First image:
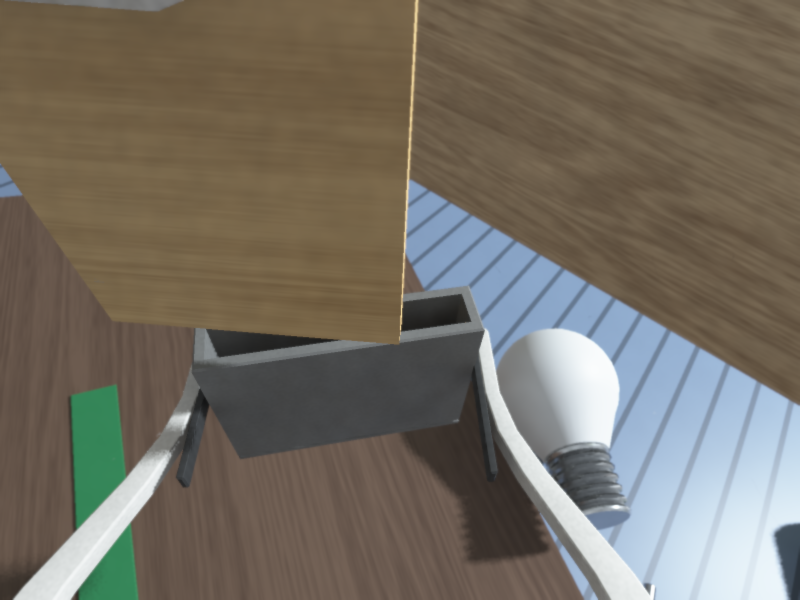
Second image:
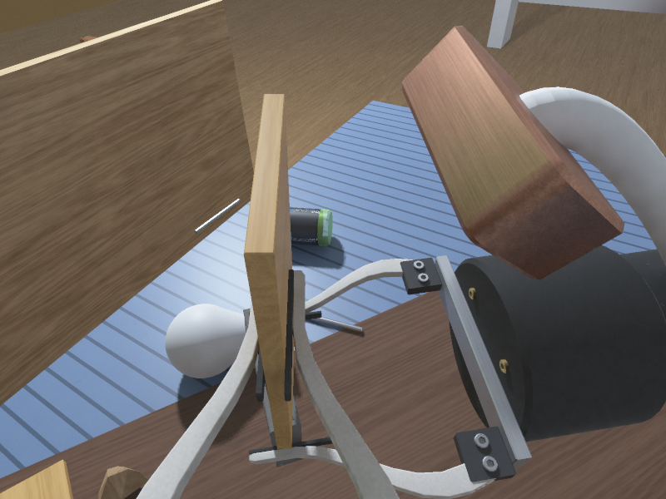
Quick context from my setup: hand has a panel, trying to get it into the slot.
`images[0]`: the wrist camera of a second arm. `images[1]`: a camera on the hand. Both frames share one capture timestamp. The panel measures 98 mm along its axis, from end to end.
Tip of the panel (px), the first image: (258,321)
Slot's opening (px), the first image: (340,324)
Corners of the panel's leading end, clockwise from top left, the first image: (124,299), (401,321), (399,345), (112,321)
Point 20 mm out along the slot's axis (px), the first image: (333,253)
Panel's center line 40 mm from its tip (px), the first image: (187,106)
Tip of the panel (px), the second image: (286,378)
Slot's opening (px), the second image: (269,361)
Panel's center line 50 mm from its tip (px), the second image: (280,300)
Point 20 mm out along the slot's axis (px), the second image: (265,335)
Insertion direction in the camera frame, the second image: [-0.03, 0.66, 0.75]
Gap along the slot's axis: 10.0 mm
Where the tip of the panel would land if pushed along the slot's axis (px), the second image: (287,390)
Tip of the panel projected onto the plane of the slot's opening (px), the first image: (267,353)
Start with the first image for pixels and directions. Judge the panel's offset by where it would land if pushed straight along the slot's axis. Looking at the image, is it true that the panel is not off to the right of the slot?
Yes
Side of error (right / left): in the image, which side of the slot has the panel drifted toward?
Left
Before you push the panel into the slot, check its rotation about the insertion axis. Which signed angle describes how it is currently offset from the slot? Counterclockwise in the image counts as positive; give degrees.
-16°
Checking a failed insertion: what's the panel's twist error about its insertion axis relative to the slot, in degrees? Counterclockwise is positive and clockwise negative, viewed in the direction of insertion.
-16°
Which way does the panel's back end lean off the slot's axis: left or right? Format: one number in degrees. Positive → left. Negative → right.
1
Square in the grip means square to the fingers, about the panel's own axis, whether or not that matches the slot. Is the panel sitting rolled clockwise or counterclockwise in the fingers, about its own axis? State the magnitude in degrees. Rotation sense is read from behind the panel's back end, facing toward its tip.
0°
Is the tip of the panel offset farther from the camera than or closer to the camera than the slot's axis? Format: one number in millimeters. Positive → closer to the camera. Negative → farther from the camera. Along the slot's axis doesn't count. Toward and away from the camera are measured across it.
3.1
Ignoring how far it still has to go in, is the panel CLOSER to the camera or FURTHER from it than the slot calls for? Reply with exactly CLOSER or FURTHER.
CLOSER
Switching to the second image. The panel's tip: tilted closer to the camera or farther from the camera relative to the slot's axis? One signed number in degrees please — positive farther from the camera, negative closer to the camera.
1
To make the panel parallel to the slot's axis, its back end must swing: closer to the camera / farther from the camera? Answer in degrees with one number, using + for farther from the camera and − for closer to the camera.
1
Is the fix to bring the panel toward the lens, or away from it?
Away from the lens, 13.3 mm.
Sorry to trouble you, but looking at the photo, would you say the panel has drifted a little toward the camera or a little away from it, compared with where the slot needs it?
toward
